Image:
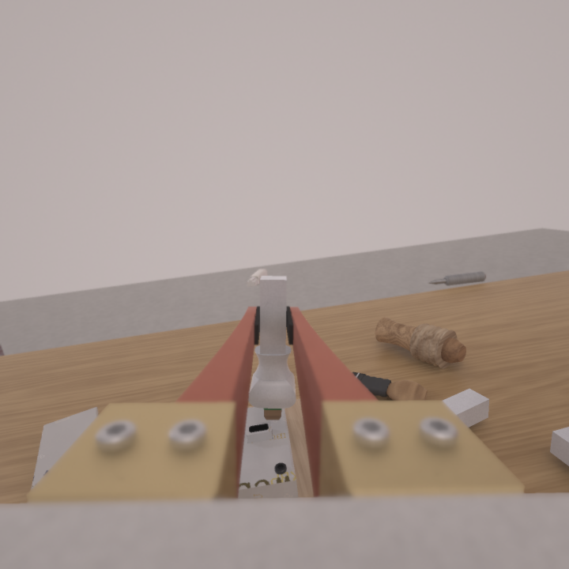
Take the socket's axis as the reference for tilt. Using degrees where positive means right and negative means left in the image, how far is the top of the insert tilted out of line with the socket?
8°

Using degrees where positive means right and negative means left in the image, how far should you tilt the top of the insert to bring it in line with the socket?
-8°

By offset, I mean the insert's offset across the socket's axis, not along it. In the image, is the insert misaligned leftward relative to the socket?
No

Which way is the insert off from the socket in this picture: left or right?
right

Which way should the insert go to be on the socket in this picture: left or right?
left

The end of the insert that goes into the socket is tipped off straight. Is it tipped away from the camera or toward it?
toward
